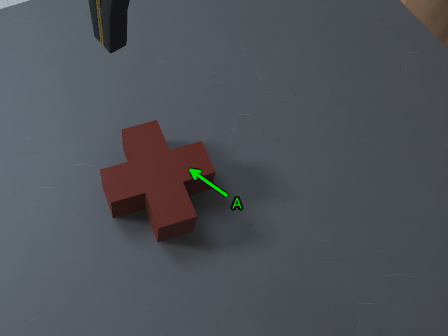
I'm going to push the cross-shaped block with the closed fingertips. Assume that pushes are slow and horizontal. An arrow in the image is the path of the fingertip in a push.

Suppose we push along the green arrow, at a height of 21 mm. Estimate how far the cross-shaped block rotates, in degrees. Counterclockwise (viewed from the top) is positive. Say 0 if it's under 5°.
20

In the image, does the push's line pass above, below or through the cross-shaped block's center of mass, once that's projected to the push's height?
Above it

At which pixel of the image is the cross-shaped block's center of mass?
(157, 179)
